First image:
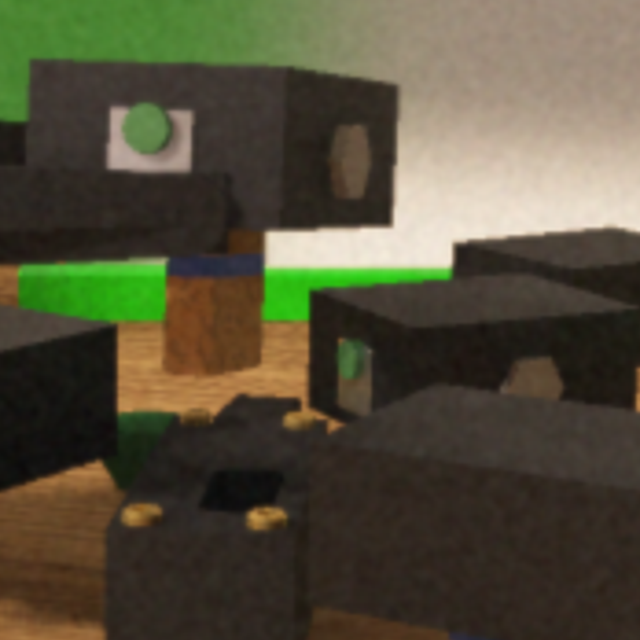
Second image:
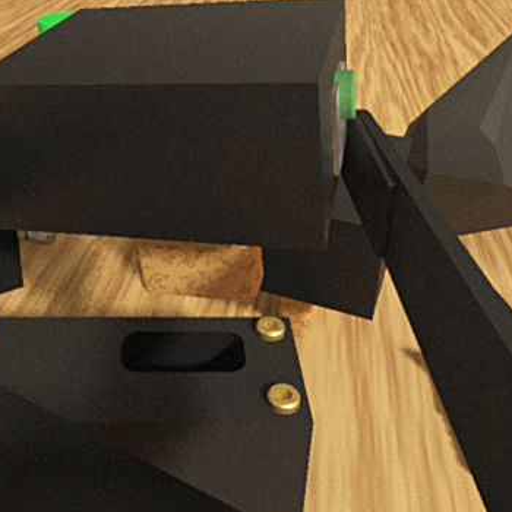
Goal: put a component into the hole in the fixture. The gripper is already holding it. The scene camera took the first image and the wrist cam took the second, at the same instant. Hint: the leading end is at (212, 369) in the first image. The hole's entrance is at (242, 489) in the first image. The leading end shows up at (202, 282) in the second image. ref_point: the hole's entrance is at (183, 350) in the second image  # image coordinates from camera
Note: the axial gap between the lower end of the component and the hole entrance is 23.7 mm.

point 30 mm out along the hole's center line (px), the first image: (245, 332)
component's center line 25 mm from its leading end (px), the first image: (218, 233)
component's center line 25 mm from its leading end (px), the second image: (188, 180)
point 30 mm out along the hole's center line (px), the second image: (183, 243)
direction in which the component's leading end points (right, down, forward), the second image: [0.12, 0.91, 0.40]
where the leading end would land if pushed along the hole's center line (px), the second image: (200, 367)
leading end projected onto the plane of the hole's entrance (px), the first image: (210, 494)

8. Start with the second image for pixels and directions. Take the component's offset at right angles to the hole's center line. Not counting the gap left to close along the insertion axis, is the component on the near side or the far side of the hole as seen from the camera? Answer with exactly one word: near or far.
near

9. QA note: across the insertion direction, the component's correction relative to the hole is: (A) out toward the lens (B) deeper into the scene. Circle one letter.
B

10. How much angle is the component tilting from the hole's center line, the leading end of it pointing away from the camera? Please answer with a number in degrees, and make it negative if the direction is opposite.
0

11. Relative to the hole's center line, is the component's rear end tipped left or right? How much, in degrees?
7 degrees left

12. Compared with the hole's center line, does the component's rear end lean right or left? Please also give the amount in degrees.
7 degrees left

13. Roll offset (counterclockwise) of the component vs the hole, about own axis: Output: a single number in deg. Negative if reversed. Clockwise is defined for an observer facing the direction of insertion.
-17

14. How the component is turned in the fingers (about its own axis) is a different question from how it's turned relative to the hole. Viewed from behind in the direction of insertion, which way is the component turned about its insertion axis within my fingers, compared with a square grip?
Clockwise

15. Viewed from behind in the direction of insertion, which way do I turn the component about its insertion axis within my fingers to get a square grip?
Anticlockwise
